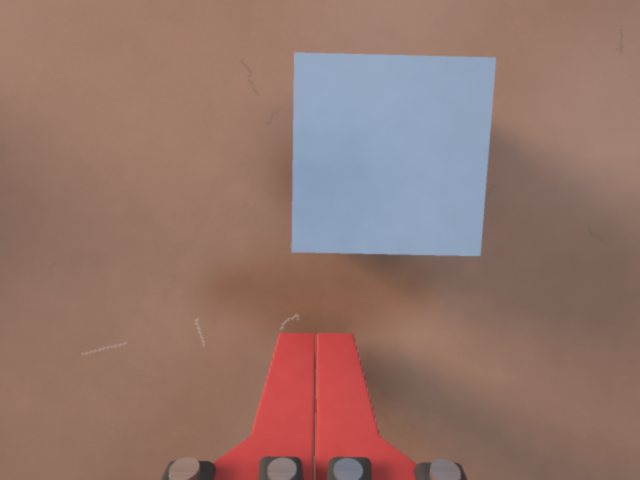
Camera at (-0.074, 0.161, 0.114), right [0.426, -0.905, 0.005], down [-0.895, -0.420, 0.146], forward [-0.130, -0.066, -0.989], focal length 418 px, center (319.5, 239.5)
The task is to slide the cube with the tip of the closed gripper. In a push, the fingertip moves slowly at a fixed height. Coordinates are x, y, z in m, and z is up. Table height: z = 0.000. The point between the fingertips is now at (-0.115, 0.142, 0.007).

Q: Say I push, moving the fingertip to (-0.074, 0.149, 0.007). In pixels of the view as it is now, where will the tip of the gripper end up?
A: (361, 199)

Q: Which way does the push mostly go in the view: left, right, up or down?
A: up

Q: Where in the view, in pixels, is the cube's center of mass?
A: (376, 161)

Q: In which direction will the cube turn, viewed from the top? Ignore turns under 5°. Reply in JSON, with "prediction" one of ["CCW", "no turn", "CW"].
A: {"prediction": "no turn"}

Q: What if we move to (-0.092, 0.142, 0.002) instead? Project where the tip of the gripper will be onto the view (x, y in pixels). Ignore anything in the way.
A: (351, 269)

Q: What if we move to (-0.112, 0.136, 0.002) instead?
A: (342, 342)
